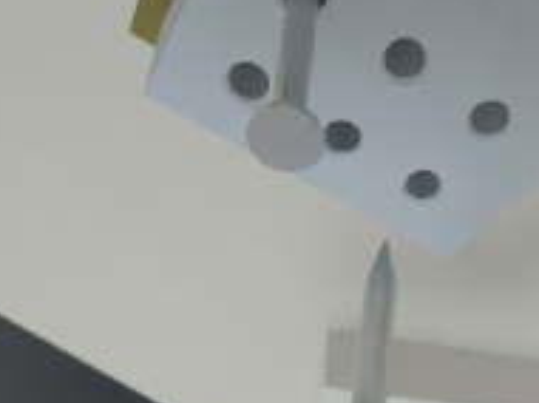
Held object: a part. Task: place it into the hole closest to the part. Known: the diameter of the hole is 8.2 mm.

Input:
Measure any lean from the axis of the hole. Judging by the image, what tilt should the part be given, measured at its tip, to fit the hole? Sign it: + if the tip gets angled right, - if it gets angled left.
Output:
-3.4°
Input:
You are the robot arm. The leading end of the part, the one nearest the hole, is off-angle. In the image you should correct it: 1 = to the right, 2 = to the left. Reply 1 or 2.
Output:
2
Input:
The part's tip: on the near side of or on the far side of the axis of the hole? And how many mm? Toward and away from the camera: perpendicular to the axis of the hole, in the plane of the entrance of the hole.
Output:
far side, 0.4 mm
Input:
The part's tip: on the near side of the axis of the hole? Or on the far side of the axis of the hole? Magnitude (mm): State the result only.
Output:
far side, 0.4 mm
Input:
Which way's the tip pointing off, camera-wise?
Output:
Toward the camera.
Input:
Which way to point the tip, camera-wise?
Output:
Away from the camera.
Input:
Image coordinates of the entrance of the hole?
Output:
(404, 61)
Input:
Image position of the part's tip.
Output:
(385, 241)
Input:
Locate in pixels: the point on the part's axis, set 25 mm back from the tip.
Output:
(371, 379)
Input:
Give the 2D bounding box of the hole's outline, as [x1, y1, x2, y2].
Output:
[382, 41, 426, 81]
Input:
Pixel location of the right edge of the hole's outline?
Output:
(426, 62)
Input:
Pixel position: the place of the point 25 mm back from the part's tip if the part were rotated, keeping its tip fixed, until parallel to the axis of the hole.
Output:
(381, 371)
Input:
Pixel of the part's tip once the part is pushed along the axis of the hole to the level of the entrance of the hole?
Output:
(391, 63)
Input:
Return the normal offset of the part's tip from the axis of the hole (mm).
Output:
2.5 mm
